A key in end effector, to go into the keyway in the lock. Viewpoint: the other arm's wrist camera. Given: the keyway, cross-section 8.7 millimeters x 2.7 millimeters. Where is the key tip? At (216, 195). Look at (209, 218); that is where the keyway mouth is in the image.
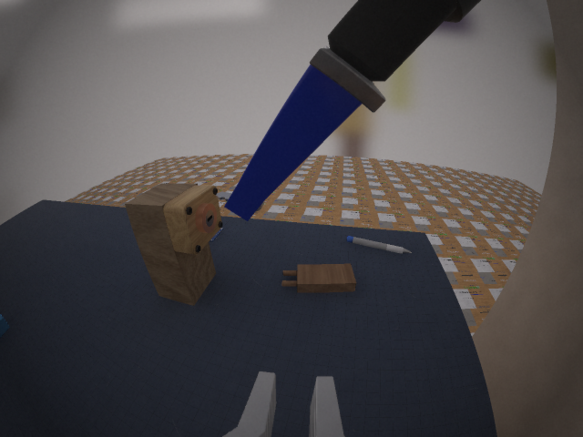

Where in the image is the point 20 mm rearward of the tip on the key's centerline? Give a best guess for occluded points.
(240, 199)
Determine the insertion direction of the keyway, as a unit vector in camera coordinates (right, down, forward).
[-0.98, -0.07, 0.18]
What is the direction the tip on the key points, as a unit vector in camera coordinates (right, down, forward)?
[-0.98, -0.18, 0.10]
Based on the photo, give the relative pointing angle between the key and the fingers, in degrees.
60
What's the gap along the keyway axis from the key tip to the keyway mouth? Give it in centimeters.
1.2 cm
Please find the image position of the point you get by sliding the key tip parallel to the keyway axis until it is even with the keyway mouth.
(204, 194)
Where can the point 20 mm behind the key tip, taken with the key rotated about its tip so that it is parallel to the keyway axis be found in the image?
(240, 195)
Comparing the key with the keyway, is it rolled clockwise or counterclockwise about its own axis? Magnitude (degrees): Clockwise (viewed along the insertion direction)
Hard to tell from this view: probably between 1° counterclockwise and 46° counterclockwise. I'd look again from closer, or from another side.
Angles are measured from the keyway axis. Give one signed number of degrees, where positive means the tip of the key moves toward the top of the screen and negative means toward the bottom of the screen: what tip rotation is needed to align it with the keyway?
-7
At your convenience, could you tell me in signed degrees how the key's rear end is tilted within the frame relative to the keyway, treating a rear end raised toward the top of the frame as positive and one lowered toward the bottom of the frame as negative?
-7°
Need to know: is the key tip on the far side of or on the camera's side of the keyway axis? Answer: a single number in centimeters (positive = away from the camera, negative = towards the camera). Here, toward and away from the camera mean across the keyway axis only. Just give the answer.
-1.2
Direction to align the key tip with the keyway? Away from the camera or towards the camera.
Away
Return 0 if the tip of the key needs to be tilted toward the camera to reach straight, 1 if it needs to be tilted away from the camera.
1
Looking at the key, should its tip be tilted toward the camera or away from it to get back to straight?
away
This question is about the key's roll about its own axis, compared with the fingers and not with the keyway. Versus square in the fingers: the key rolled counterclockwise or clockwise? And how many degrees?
Unclear from this view: somewhere between 21° clockwise and 24° counterclockwise. A closer look or another angle would help.
